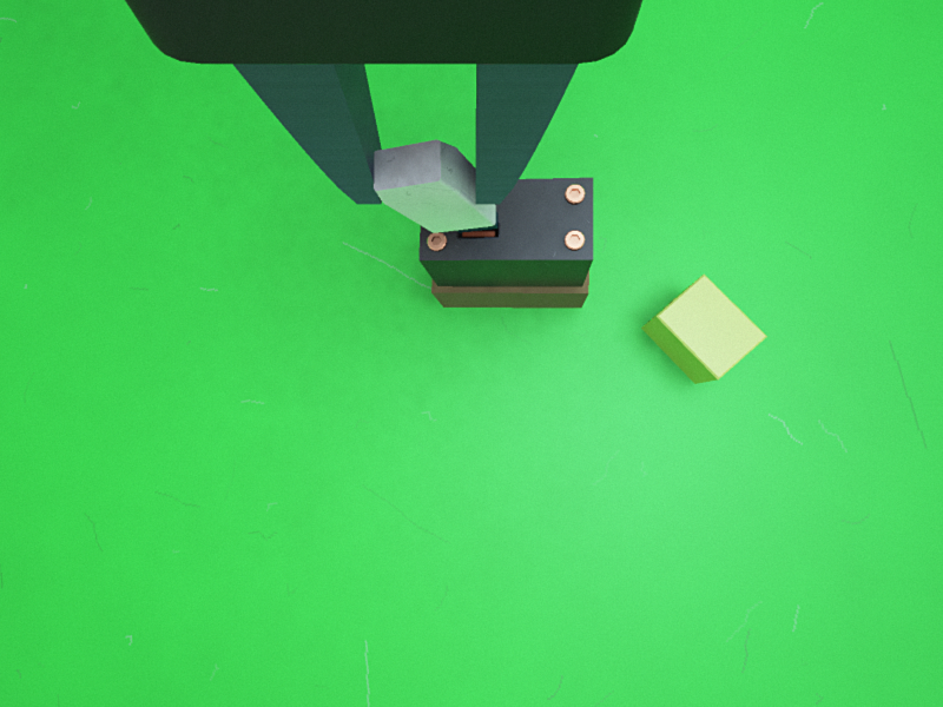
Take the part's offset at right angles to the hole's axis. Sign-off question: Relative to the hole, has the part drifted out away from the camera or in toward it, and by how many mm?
In toward the camera, 0.8 mm
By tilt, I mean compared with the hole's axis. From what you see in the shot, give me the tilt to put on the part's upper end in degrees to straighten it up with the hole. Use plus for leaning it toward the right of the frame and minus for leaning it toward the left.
14°
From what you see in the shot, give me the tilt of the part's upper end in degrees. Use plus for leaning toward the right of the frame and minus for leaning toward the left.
-14°
